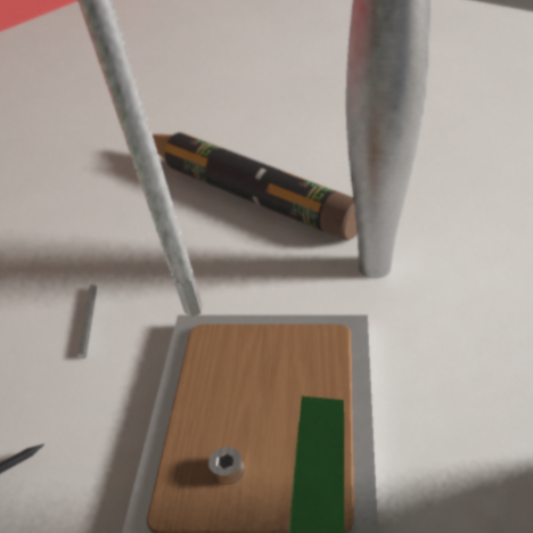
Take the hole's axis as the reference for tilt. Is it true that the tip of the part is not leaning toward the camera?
Yes

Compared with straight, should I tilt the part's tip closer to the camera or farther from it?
Closer to the camera.

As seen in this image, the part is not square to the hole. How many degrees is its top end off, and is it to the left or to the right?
2 degrees, to the left

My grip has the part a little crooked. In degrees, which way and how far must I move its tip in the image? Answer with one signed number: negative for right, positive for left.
2°

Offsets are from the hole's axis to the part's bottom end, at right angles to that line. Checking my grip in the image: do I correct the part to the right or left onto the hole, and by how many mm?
Left, 2.4 mm

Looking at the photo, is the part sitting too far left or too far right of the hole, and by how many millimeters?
Too far right, 2.4 mm

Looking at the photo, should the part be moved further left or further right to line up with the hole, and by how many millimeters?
Further left, 2.4 mm
